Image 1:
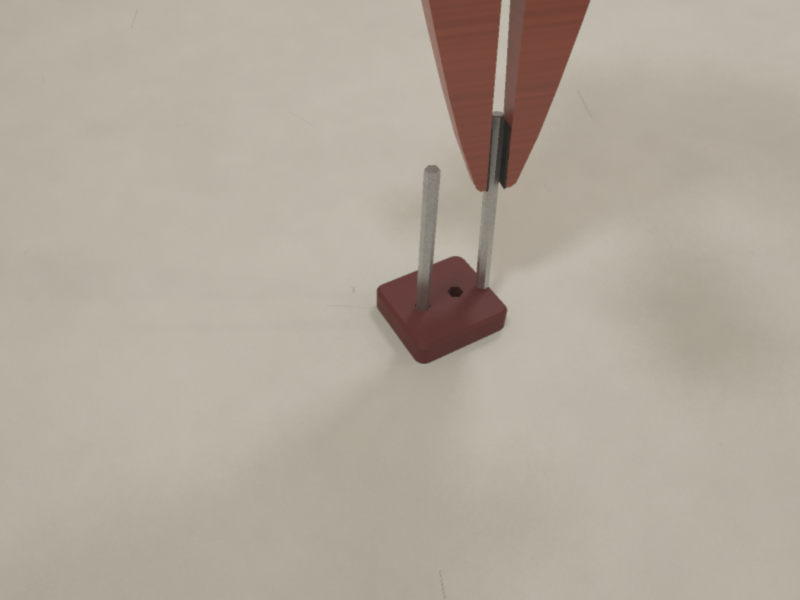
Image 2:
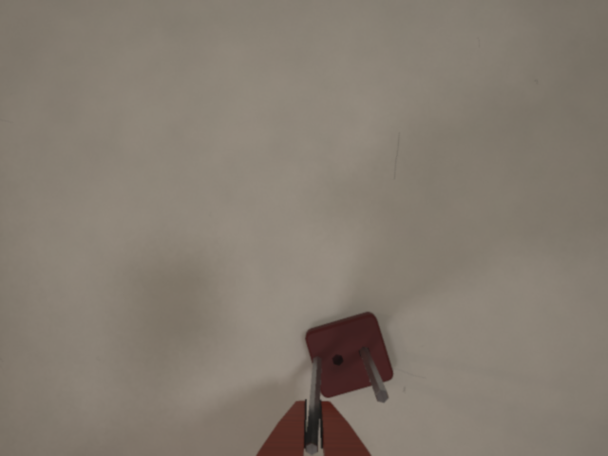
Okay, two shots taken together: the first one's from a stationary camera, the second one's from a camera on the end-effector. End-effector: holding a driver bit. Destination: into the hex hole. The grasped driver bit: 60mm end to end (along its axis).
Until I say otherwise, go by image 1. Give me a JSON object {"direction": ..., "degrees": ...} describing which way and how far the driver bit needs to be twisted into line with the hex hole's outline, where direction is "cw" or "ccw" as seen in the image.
{"direction": "ccw", "degrees": 17}
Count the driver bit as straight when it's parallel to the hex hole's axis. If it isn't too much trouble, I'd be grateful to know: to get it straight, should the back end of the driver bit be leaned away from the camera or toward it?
Toward
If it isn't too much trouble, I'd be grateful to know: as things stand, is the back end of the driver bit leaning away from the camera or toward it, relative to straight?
Away
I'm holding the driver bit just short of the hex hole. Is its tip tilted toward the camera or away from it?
Toward the camera.
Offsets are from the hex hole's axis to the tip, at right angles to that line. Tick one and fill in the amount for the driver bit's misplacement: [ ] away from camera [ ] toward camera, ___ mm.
Away from camera, 3.9 mm
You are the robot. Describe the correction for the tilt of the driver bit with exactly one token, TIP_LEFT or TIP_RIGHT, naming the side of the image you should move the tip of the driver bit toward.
TIP_LEFT
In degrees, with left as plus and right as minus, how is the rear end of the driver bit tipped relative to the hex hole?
+3°
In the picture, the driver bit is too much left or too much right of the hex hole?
Too much right
